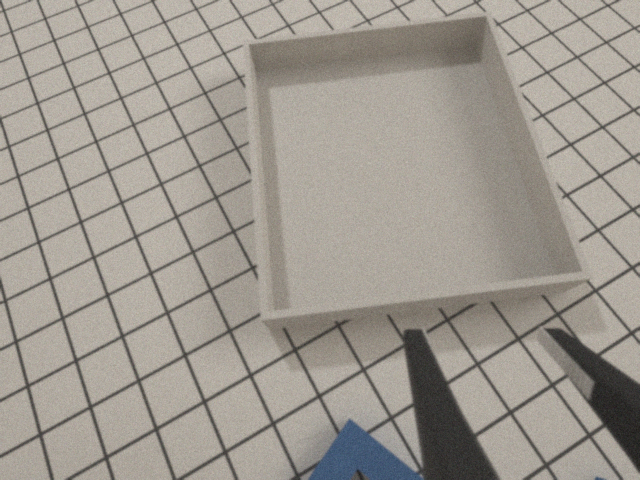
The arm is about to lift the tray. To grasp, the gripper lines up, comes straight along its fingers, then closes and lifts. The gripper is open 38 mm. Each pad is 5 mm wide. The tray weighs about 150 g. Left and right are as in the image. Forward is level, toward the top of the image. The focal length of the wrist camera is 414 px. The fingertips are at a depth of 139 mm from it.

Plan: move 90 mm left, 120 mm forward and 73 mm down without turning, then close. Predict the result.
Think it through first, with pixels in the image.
Open fingertips: [235, 157] and [296, 156]
Their height above the table: 16 mm
Way in: clear.
The fingers overlap it by 16 mm from their tips.
Width at the pads: 5 mm
Once gripped, the pads press on it head-on.
Weight: about 150 g
Center of mass: [388, 161]
The pads can hold that.
Answer: It's held firmly, and lifts cleanly.

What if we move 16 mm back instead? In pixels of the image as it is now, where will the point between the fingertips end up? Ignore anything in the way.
[487, 385]

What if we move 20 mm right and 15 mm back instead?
[549, 379]

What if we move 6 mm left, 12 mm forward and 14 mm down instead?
[448, 307]

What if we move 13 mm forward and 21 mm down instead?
[458, 310]

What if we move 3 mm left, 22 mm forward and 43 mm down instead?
[436, 300]

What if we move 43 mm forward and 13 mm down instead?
[454, 232]

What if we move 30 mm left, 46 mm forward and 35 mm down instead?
[374, 245]

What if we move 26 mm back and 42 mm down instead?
[456, 416]
